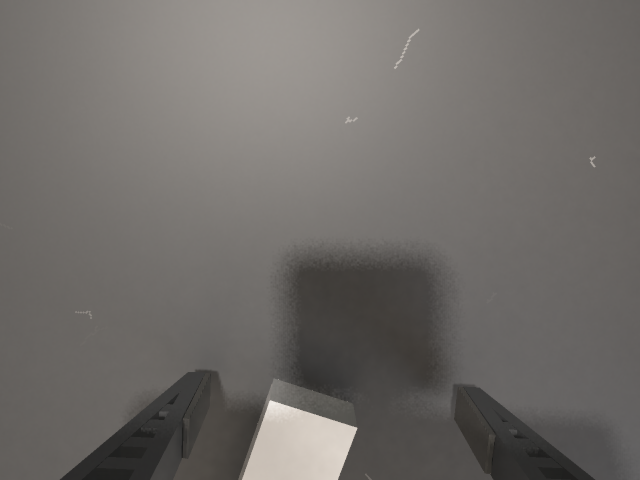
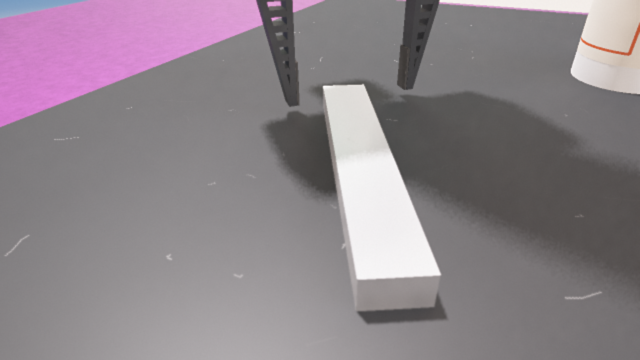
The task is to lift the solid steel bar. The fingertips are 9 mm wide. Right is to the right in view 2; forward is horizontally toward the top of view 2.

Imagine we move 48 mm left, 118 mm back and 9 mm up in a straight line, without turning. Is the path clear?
No
